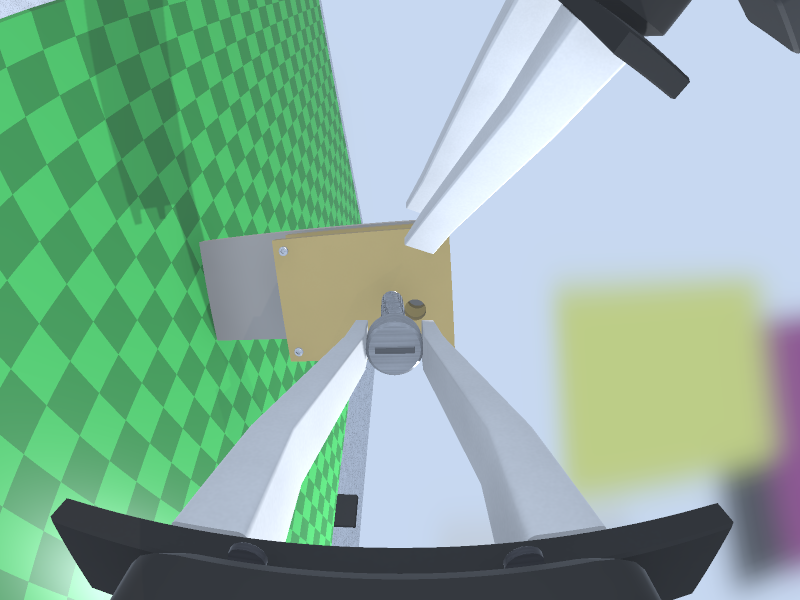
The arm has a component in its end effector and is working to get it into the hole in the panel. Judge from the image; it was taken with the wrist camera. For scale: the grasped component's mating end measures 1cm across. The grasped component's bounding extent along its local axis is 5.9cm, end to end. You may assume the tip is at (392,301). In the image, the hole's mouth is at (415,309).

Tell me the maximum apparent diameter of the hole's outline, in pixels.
22

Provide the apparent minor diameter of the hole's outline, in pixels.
21

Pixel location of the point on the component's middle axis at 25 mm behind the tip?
(393,318)

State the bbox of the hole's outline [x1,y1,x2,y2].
[404, 299, 426, 320]

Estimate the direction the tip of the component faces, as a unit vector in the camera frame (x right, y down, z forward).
[-0.03, -0.27, 0.96]

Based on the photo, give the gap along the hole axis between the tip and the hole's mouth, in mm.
4.1

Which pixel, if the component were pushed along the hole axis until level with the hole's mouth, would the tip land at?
(393,298)

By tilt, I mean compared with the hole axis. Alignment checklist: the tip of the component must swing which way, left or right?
right

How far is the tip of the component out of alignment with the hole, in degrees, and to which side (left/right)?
6 degrees, left

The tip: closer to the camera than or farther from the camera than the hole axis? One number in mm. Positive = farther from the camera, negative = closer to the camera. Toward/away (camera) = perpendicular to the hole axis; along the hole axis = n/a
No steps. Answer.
-2.6

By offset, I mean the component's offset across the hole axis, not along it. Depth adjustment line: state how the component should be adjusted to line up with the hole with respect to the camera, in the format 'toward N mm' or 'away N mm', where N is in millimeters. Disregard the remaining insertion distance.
away 2.6 mm

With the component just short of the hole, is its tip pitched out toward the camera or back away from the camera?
Back away from the camera
